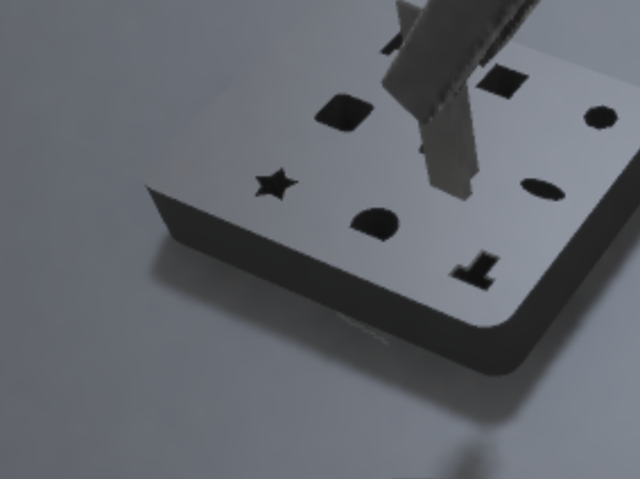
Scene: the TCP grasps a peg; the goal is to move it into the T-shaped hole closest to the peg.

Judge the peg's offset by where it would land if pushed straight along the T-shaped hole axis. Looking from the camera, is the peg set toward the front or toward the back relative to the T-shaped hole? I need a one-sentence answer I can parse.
It is set toward the front.
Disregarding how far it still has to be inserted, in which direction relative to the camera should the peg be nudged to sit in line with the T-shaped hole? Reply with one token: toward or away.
away
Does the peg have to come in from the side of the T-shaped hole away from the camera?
No
